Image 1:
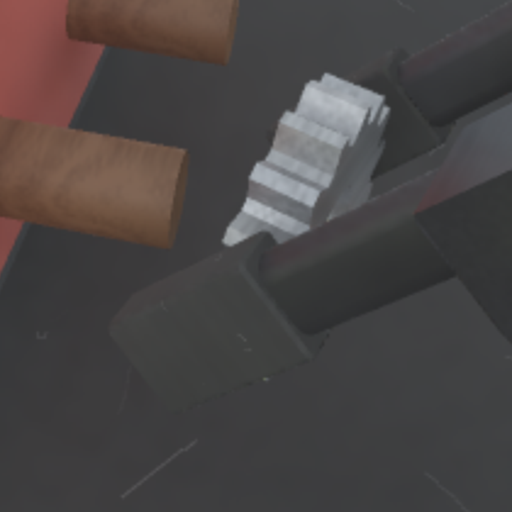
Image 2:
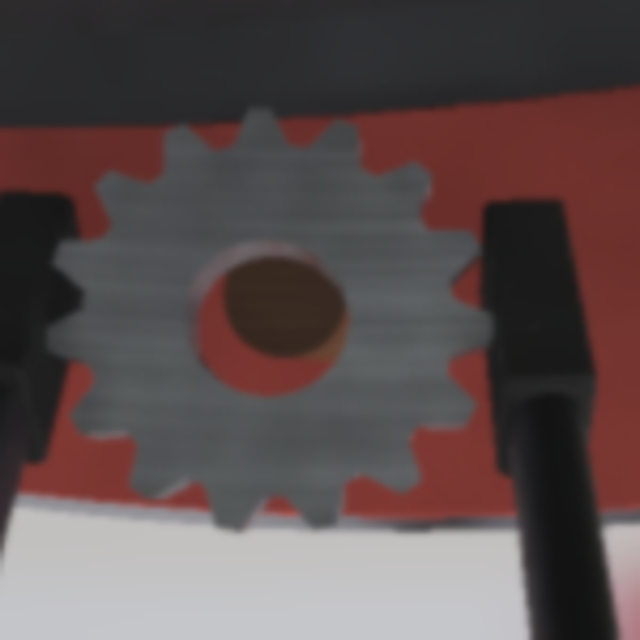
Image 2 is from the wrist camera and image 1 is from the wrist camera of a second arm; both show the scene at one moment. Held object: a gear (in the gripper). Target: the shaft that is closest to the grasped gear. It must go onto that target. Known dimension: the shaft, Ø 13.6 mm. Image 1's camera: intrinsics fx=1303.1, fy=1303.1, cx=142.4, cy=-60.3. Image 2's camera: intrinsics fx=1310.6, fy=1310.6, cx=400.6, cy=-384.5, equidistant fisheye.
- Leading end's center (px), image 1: (271, 211)
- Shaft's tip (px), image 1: (178, 199)
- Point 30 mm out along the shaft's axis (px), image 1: (398, 240)
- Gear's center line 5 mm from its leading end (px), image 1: (306, 227)
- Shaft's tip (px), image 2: (284, 294)
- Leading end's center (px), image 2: (274, 328)
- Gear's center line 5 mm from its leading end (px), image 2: (269, 321)
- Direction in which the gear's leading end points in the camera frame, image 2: [-0.01, 0.61, 0.79]
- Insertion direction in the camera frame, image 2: [0.27, 0.52, 0.81]
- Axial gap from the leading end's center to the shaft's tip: 13 mm
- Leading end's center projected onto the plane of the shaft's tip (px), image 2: (319, 332)
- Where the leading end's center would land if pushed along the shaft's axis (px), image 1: (175, 193)
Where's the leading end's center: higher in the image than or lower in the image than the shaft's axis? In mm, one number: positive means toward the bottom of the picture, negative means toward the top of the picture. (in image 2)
4
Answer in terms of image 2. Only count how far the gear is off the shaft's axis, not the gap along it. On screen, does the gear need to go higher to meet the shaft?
Yes
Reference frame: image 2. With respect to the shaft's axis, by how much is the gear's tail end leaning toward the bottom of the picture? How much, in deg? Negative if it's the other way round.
-7
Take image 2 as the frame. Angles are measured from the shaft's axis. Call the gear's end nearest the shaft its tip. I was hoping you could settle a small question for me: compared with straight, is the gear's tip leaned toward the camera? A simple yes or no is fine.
No
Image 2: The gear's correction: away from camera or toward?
Away from the camera.
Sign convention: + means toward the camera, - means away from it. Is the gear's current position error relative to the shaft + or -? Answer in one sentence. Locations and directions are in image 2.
The error is +.
